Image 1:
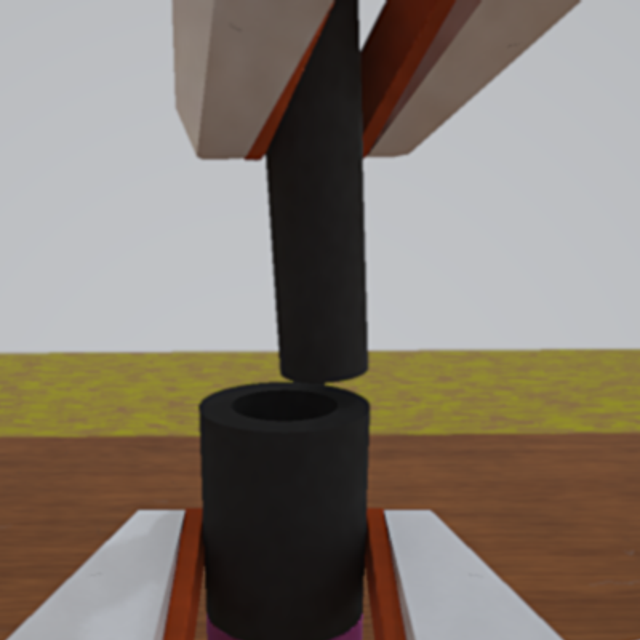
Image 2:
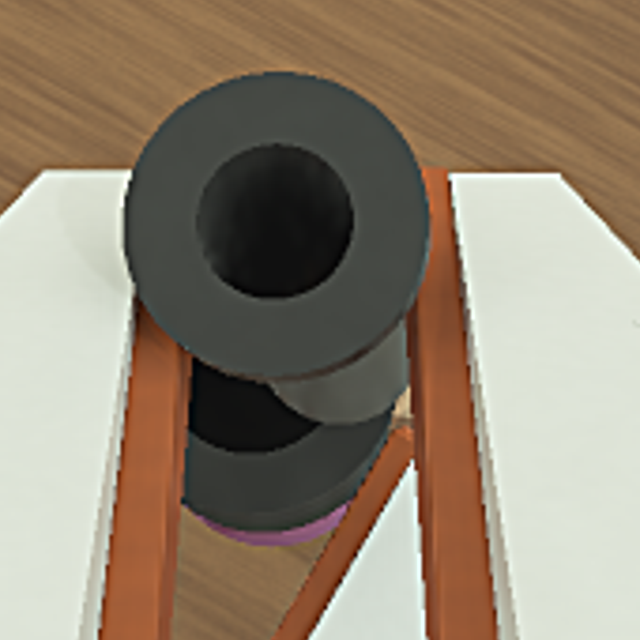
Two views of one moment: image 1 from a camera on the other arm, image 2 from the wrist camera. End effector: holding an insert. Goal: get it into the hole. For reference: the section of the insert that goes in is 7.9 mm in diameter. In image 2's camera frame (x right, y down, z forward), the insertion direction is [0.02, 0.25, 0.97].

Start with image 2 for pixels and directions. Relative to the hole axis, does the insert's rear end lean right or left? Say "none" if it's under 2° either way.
Left
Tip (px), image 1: [324, 369]
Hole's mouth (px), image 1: [284, 404]
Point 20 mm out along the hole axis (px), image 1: [284, 161]
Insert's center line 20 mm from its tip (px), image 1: [312, 128]
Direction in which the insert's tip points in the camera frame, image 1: [0.07, 0.91, 0.41]
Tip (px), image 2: [340, 341]
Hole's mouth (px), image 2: [251, 359]
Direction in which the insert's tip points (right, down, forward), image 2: [0.09, 0.24, 0.97]
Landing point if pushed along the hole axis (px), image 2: [340, 348]
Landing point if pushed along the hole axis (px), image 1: [323, 395]
